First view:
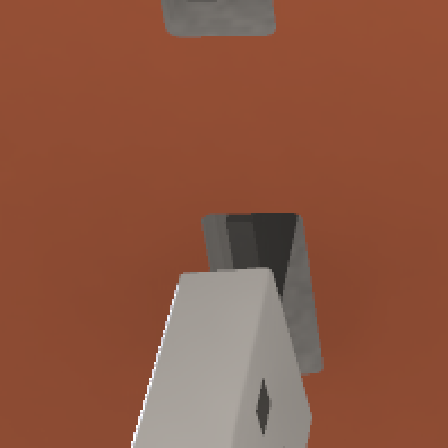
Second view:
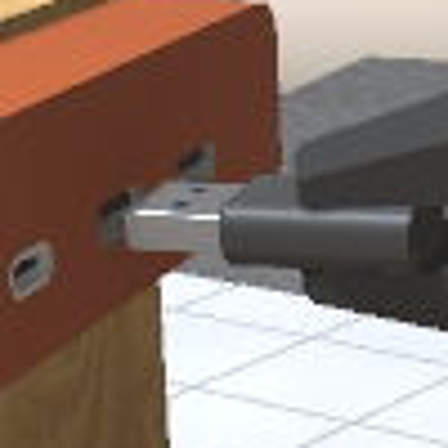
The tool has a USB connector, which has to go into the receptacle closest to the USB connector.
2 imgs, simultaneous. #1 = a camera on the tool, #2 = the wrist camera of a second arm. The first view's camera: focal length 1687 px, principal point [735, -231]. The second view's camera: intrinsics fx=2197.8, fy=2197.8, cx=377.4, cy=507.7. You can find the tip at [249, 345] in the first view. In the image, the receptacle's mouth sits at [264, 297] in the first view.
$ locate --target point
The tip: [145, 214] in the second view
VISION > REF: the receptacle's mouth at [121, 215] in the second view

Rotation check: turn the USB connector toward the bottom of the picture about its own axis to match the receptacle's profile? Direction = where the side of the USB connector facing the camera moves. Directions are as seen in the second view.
No
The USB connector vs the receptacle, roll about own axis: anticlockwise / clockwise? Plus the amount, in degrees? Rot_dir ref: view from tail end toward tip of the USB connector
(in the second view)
Anticlockwise, 4°
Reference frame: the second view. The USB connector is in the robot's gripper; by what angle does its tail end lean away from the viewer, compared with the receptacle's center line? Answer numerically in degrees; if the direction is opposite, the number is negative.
-1
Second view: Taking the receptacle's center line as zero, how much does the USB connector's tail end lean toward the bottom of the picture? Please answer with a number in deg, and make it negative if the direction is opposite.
-1
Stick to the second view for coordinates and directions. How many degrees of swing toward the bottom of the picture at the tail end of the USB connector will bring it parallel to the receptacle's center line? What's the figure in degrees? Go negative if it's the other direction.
1
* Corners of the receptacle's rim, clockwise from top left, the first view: [200, 214], [301, 212], [324, 373], [229, 376]
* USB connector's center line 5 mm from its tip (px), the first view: [229, 431]
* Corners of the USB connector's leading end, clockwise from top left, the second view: [122, 212], [163, 180], [167, 217], [127, 250]
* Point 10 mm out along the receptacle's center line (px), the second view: [201, 220]
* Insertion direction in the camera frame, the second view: [-0.96, -0.09, 0.28]
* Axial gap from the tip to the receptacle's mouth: 3.1 mm
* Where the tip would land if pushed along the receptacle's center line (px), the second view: [121, 213]
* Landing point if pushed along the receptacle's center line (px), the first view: [259, 297]
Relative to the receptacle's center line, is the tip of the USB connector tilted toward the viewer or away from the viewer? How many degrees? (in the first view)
Toward, 1°
